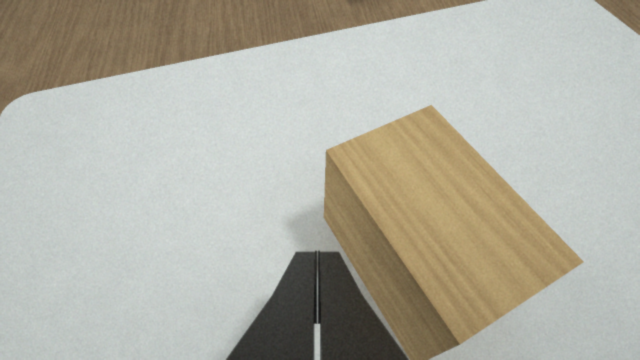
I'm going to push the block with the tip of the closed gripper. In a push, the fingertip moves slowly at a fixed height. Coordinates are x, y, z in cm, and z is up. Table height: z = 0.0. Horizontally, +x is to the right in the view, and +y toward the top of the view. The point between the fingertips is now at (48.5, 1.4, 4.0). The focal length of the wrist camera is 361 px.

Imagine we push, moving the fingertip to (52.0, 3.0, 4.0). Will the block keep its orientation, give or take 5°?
Yes.

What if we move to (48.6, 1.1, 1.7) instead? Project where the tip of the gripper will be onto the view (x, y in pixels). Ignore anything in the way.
(320, 297)

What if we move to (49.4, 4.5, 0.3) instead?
(336, 231)

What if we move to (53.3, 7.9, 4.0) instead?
(430, 120)

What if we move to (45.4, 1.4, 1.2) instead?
(238, 292)
